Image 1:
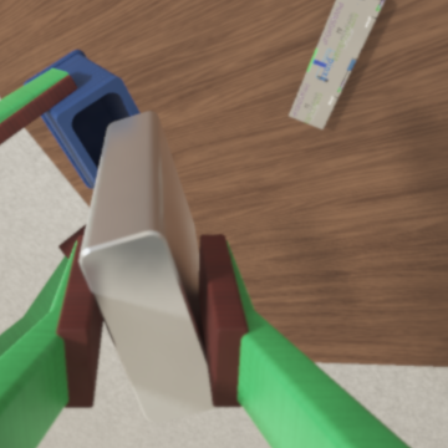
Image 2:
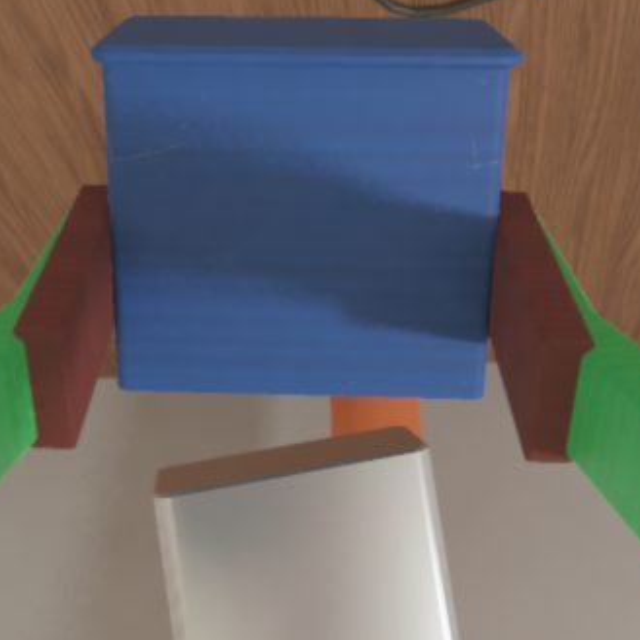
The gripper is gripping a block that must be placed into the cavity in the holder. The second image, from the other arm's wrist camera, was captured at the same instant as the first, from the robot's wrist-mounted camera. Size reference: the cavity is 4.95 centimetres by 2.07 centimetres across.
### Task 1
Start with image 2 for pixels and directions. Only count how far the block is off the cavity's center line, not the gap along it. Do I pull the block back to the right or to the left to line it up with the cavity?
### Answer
right
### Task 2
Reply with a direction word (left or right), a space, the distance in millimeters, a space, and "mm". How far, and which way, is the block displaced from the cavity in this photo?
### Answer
left 1.8 mm
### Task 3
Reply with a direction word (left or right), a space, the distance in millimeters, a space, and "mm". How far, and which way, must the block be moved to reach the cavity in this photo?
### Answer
right 1.8 mm
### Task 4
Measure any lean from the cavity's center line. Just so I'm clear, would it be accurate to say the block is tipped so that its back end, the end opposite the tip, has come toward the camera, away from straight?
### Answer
Yes
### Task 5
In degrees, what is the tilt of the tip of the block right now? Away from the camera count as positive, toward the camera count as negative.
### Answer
+19.6°
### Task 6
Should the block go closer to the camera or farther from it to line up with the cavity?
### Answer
Closer
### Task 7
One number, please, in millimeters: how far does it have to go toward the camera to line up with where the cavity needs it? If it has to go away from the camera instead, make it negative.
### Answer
+1.7 mm
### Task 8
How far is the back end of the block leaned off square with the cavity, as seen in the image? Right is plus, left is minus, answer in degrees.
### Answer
9.5°
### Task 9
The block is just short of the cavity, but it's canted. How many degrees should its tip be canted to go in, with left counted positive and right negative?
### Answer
-9.5°
